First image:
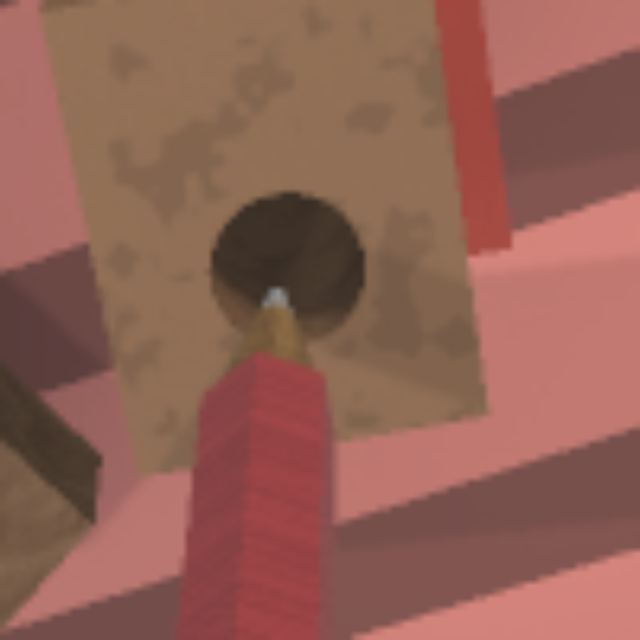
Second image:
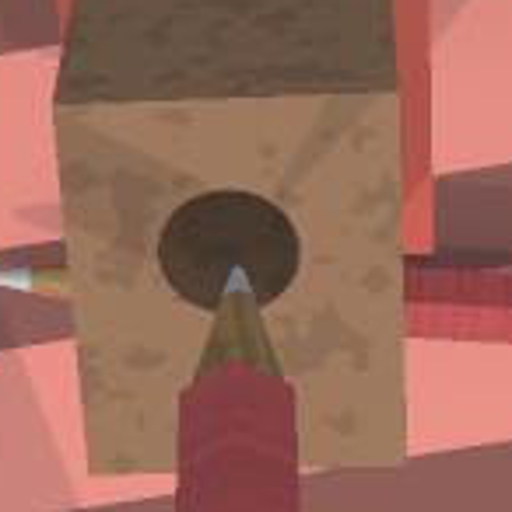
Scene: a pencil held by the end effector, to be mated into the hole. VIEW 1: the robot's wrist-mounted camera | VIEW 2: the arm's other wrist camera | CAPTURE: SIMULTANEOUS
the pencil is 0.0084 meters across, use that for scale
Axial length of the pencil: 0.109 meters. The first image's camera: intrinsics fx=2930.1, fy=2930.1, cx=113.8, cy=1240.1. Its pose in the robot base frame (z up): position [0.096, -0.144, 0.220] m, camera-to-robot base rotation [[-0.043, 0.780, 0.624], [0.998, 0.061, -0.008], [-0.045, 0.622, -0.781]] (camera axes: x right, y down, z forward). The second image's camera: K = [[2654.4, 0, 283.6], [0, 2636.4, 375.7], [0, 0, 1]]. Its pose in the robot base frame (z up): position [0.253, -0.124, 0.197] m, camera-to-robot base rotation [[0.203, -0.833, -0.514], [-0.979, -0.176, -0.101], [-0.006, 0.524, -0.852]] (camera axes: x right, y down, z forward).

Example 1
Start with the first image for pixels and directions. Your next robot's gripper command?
Move the pencil 0.7 mm right. Then guide it straight in.

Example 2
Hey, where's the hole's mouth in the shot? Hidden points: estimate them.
(287, 271)

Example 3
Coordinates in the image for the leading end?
(276, 293)

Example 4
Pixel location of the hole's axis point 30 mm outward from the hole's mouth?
(288, 465)

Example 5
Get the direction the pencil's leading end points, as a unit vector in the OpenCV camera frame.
[0.07, -0.63, 0.77]

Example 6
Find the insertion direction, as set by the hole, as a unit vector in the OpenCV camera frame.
[0.04, -0.62, 0.78]

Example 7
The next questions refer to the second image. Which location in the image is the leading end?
(238, 272)

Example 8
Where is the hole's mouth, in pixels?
(228, 252)

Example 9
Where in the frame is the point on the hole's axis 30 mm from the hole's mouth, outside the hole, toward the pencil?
(217, 491)

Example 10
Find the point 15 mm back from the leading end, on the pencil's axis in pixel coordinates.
(238, 383)

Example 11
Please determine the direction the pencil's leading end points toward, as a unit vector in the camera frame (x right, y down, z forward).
[-0.02, -0.52, 0.86]

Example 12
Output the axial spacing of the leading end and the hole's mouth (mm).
3.1 mm

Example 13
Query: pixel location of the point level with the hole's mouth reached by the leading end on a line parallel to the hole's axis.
(239, 250)

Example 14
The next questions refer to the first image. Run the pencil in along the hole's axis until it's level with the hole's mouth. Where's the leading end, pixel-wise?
(276, 275)

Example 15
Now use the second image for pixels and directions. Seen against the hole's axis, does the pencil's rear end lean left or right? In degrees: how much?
Right, 1 degree
